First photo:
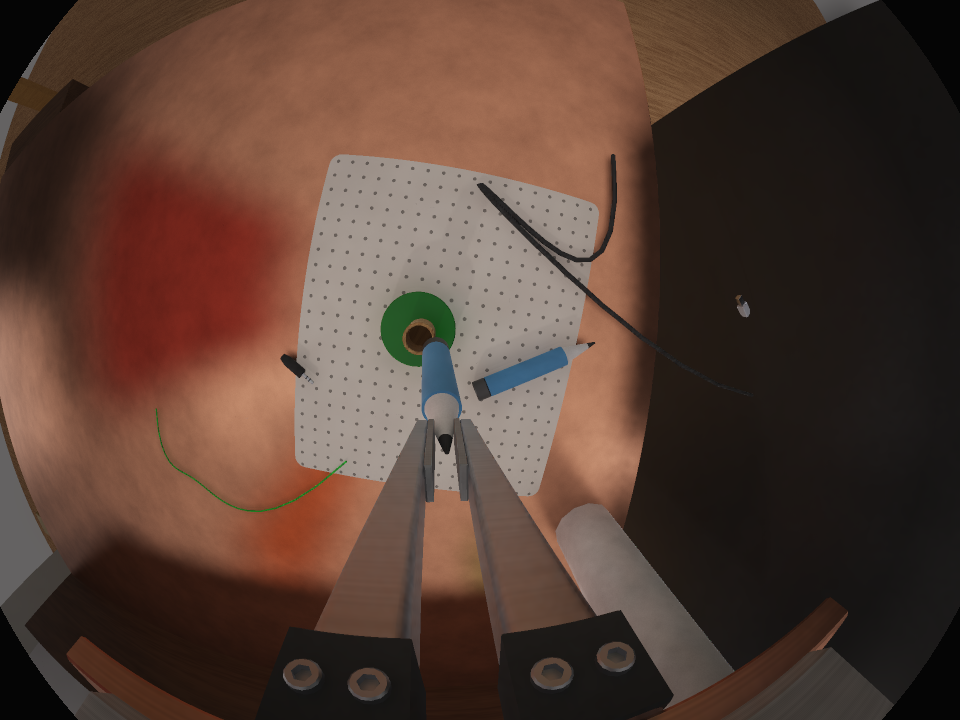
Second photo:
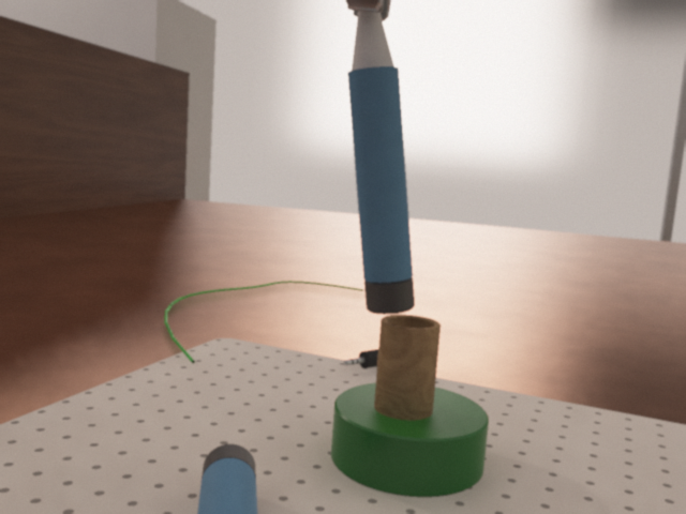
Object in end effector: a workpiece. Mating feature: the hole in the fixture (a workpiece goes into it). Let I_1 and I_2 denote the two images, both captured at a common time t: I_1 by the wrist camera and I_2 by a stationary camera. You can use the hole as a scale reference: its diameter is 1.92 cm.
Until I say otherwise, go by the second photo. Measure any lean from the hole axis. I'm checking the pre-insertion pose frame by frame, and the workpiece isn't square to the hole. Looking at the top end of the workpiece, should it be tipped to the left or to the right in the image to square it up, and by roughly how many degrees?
To the right, about 9°
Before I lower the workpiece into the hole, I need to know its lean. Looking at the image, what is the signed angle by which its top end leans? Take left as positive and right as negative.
9°
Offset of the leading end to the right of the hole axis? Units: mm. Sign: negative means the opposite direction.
-8.2
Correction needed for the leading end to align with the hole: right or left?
right
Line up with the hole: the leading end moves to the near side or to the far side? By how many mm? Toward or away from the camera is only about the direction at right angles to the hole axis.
far side, 11.2 mm
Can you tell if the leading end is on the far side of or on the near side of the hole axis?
near side
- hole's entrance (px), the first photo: (418, 338)
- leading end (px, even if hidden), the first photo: (435, 349)
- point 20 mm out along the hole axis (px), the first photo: (417, 342)
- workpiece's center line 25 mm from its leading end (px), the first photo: (436, 361)
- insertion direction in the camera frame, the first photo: [-0.13, -0.19, 0.97]
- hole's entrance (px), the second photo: (410, 321)
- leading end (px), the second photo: (390, 309)
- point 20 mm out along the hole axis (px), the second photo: (415, 272)
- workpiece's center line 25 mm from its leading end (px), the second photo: (385, 244)
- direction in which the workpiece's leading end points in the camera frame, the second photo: [0.08, 0.99, 0.15]
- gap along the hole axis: 6.7 mm
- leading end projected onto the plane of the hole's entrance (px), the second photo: (389, 326)
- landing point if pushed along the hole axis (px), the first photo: (435, 347)
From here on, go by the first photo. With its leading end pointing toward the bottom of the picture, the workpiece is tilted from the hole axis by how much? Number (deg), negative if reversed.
-8
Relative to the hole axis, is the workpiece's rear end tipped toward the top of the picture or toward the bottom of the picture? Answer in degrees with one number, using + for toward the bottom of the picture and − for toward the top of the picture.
8
